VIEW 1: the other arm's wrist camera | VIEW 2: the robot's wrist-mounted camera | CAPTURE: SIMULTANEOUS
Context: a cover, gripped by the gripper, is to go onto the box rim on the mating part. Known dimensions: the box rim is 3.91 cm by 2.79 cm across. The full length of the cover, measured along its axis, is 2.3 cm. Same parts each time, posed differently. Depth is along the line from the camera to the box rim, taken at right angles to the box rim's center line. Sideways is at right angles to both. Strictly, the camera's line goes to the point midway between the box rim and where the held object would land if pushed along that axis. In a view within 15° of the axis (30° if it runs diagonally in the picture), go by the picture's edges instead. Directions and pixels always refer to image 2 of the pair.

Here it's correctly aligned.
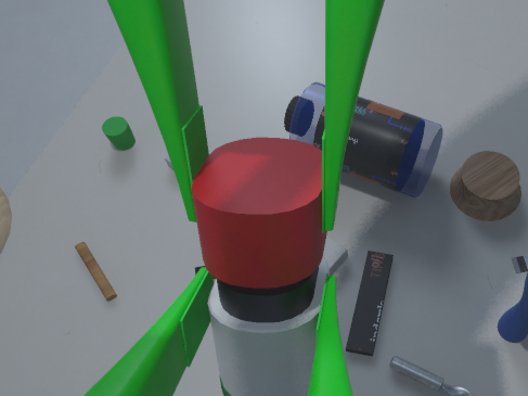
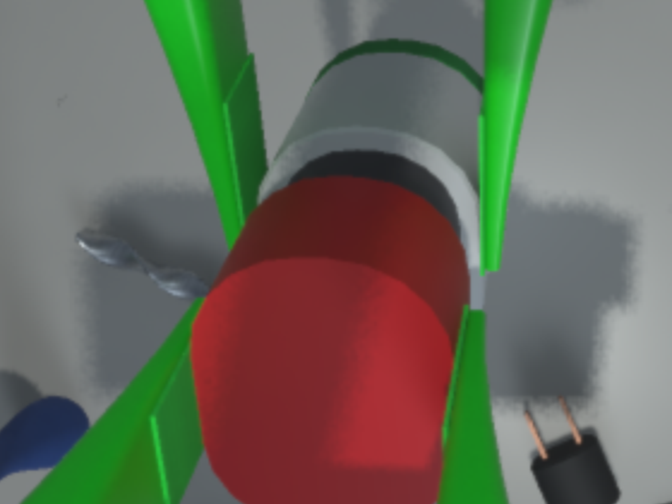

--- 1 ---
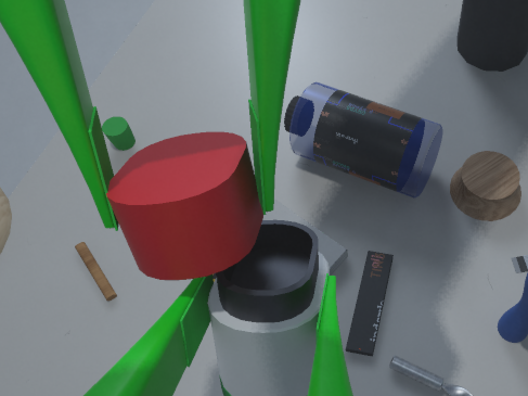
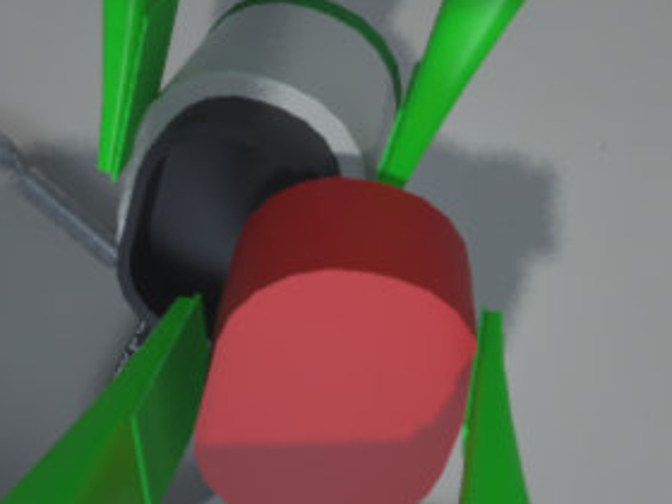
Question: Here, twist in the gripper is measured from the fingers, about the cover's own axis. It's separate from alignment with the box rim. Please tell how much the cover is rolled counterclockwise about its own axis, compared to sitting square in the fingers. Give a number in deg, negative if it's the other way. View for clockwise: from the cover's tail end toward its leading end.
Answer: -18
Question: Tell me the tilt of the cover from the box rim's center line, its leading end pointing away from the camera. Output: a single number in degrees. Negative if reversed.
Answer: 0
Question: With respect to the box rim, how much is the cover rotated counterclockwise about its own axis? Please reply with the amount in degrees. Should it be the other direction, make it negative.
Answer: +2
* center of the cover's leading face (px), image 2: (341, 309)
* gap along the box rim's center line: 4.9 mm

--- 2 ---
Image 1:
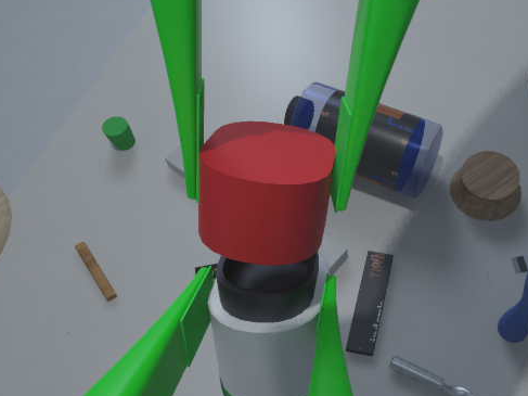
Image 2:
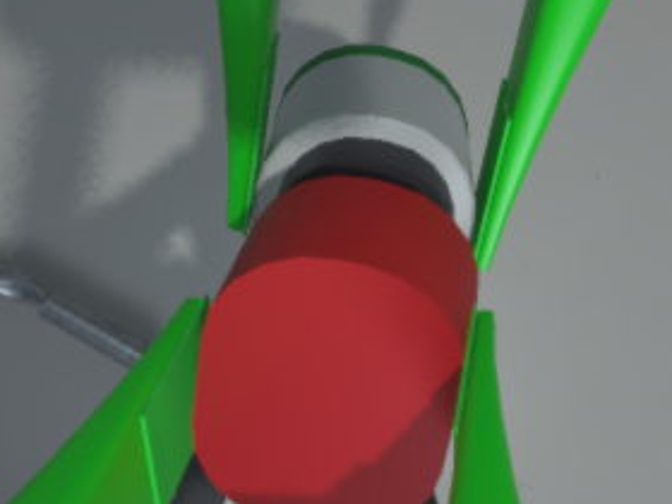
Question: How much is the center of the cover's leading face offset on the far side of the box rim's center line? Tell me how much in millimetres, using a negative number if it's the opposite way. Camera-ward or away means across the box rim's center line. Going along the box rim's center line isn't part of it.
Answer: +0.2
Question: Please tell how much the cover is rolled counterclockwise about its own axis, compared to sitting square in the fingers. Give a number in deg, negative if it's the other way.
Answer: -12
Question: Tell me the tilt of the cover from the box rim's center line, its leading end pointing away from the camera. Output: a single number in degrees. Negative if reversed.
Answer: -5
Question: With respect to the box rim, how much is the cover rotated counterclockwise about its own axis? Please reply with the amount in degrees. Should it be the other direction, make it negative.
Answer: 0
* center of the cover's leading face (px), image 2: (356, 312)
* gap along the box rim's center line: 10.4 mm

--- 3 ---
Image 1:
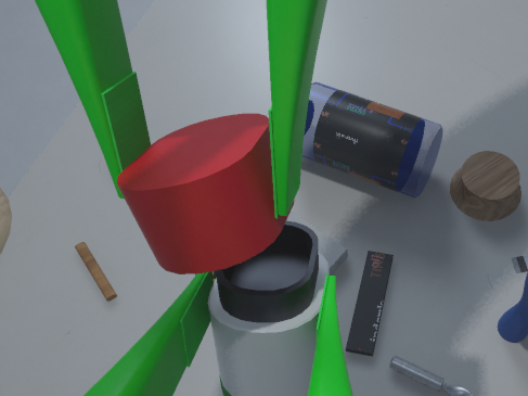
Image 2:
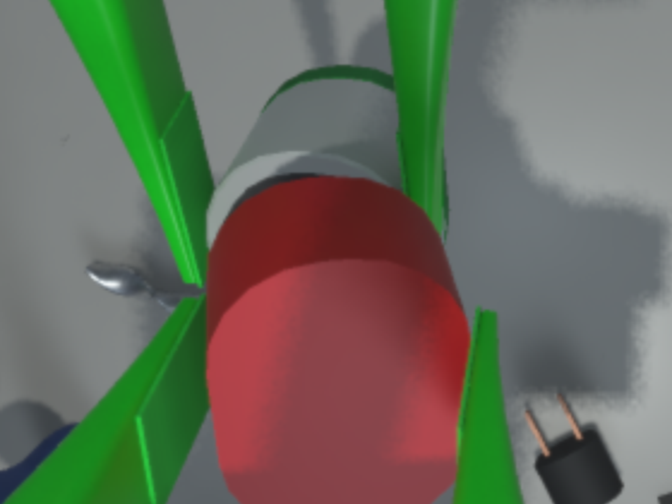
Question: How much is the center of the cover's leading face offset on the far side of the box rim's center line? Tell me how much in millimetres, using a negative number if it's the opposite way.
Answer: -11.4
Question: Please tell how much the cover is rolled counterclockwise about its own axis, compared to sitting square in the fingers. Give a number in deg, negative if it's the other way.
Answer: 0
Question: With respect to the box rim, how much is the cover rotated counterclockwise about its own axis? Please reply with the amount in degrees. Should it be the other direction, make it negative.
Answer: -4
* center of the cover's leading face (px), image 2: (331, 312)
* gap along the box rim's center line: 15.0 mm

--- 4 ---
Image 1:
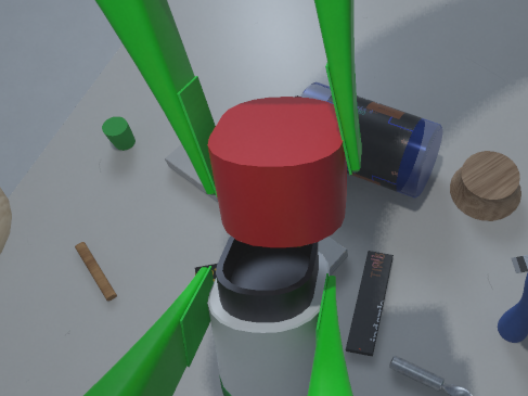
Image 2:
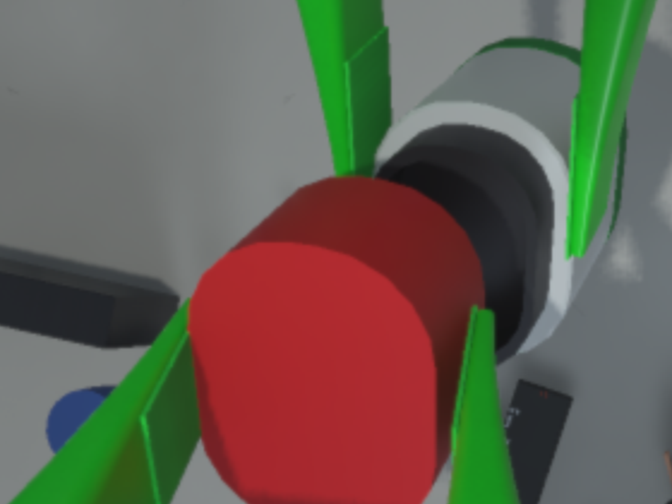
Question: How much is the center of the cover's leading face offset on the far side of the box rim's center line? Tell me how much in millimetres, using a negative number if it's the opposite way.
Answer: +5.1
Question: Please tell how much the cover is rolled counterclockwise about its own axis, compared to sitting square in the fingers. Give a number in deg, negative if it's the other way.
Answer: -1
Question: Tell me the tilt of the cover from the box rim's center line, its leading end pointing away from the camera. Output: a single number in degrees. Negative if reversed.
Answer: +2
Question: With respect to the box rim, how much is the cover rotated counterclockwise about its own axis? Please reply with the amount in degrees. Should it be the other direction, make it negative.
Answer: +1
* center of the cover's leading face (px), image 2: (374, 317)
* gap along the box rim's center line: 16.6 mm
